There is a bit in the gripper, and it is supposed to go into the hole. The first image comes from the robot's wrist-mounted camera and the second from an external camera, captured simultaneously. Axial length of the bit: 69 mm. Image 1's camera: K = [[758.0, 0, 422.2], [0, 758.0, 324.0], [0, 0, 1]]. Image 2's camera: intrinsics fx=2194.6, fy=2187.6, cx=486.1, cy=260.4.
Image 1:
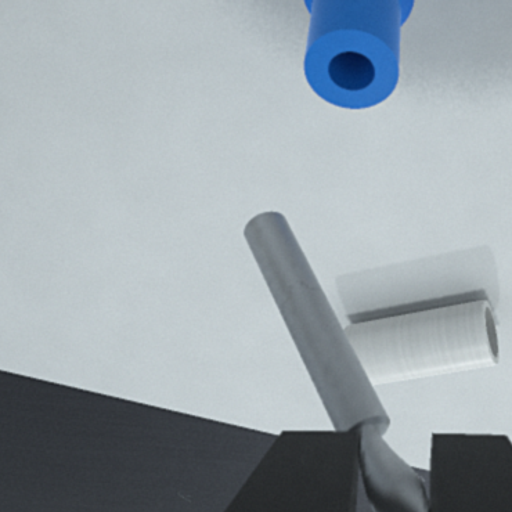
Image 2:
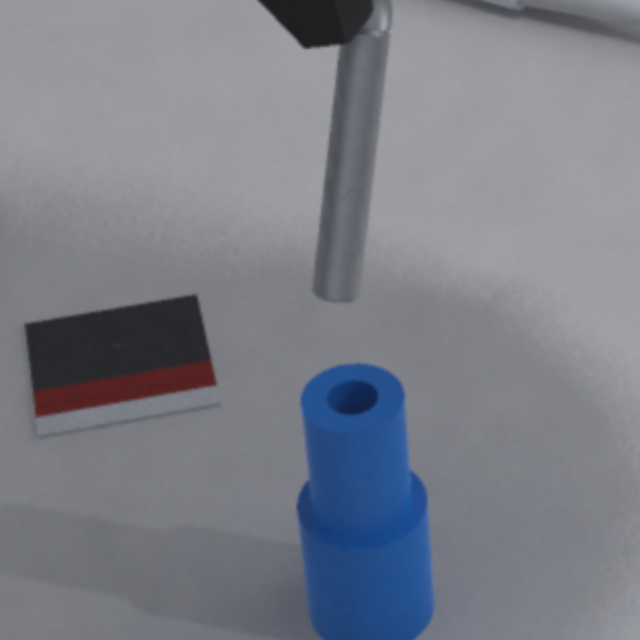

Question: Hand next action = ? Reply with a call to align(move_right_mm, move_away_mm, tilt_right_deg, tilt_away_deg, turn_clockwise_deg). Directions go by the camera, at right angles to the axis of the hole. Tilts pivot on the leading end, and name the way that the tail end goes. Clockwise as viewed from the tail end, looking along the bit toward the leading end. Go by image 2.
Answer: align(1.0, 10.1, -11, -24, 0)
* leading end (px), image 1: (264,225)
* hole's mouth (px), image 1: (351,71)
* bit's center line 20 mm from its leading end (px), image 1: (326,351)
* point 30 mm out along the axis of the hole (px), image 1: (336,240)
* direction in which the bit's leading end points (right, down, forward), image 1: [-0.44, -0.75, 0.50]
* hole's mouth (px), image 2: (352,397)
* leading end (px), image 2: (335,297)
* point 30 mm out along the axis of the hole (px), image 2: (335,205)
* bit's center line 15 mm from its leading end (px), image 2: (350,169)
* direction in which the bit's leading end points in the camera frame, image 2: [-0.13, 0.96, 0.24]
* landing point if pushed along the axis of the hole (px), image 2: (350,454)
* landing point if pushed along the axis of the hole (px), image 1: (285,92)
